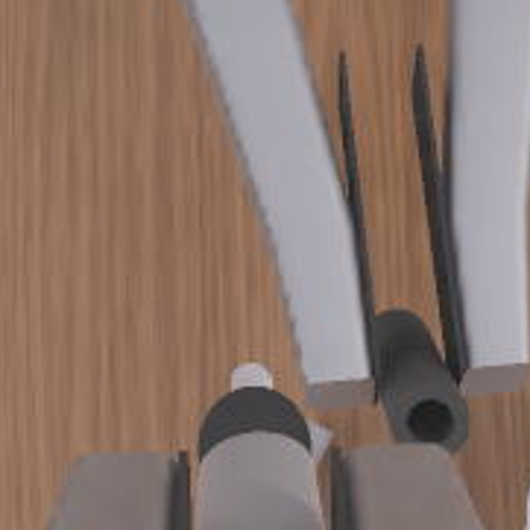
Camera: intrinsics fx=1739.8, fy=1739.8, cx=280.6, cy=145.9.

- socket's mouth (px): [430, 423]
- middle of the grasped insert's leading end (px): [251, 383]
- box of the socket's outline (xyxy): [407, 400, 453, 445]
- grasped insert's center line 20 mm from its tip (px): [254, 445]
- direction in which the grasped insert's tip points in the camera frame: [-0.03, -0.11, 0.99]
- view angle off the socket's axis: 16.4°
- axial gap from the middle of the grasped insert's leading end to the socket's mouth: 6 mm
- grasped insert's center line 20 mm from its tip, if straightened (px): [253, 445]
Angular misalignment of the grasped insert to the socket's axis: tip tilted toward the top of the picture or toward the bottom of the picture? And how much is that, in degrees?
0.0°
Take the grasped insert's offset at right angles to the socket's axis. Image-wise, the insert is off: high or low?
High
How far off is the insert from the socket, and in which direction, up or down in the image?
5 mm up
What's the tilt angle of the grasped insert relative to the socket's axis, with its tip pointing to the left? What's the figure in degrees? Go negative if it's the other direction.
+0.4
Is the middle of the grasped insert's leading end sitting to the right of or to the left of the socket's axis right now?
left
